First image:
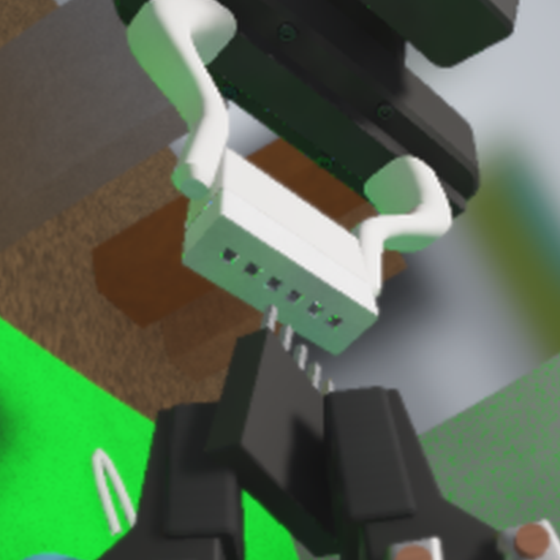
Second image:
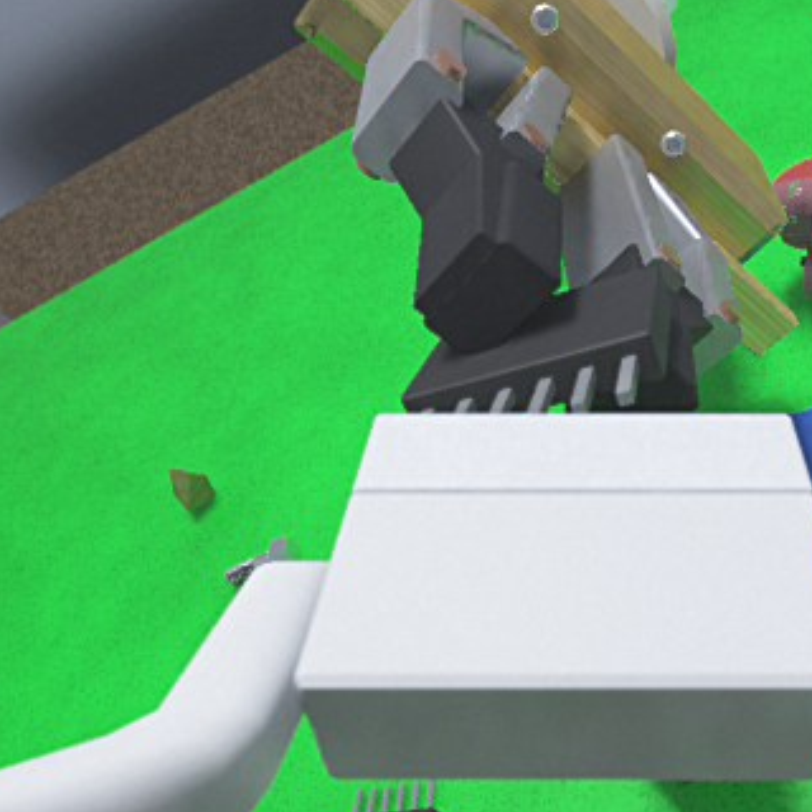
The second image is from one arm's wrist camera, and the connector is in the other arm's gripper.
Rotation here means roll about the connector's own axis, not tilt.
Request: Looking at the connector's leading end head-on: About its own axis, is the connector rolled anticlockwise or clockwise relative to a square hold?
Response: clockwise
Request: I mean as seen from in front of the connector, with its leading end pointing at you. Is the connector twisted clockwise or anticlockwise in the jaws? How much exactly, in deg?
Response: 28° clockwise
